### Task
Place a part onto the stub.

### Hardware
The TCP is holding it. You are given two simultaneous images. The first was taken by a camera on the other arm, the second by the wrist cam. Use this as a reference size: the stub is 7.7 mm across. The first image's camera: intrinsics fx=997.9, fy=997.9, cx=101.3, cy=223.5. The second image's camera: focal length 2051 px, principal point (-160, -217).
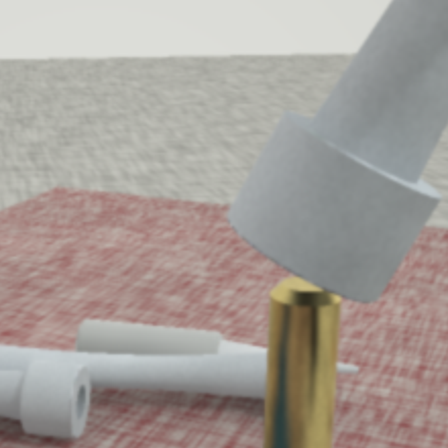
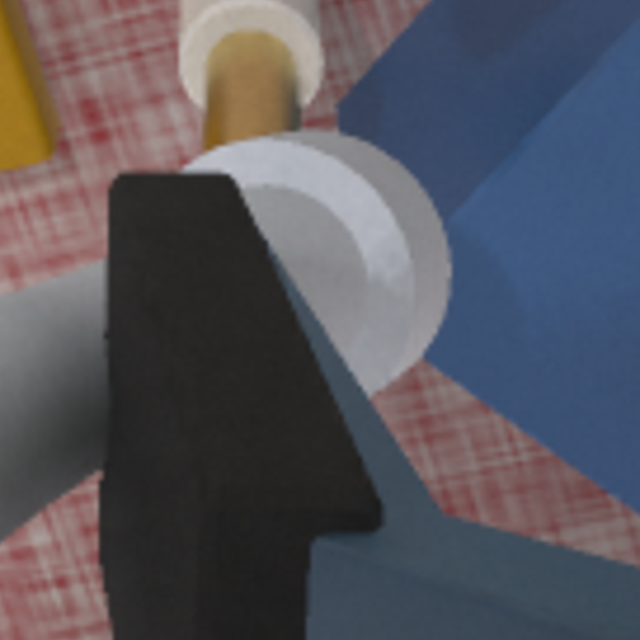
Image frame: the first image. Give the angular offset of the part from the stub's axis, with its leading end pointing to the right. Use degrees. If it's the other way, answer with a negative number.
-26.6
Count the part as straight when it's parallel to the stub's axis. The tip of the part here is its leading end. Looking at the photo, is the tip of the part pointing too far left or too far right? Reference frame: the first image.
It's pointing too far left.
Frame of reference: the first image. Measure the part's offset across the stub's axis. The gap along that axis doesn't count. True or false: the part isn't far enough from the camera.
True
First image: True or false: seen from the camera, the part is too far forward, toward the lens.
True
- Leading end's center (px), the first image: (300, 256)
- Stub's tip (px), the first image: (306, 284)
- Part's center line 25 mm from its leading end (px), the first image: (430, 38)
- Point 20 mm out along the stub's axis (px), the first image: (315, 100)
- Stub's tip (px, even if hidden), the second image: (255, 249)
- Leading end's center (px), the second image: (318, 261)
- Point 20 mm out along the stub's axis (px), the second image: (259, 409)
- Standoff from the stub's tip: 4 mm
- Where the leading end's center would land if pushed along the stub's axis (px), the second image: (315, 230)
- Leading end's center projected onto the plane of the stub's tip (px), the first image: (298, 296)
